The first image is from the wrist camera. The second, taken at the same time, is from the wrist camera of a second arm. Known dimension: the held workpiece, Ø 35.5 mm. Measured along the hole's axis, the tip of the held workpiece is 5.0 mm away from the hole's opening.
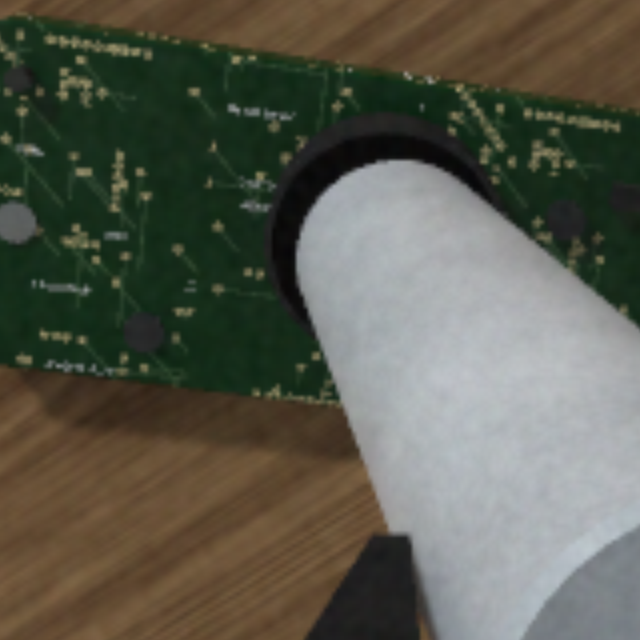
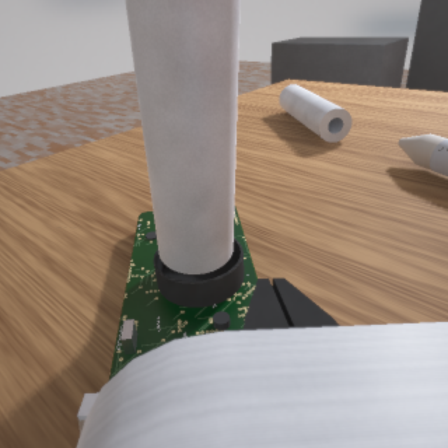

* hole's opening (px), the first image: (387, 247)
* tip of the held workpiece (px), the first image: (397, 260)
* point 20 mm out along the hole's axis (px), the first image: (390, 278)
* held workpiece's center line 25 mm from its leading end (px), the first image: (424, 298)
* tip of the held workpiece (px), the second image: (196, 247)
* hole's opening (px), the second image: (198, 253)
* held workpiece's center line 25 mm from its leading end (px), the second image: (193, 204)
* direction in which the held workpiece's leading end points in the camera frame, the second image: [-0.01, 0.81, 0.59]
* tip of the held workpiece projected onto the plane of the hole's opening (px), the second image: (197, 255)
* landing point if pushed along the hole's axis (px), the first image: (396, 252)

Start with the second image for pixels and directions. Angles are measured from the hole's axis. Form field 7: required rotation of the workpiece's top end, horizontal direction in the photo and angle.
Left, 3°

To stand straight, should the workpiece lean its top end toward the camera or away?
away

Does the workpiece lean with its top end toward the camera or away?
toward

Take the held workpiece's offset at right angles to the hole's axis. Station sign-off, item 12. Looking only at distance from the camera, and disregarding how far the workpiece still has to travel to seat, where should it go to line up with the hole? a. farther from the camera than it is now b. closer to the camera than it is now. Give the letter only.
a

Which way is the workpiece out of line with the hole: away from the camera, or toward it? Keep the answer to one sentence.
It is out of line toward the camera.

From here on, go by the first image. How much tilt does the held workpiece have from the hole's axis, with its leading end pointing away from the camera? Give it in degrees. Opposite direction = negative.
1
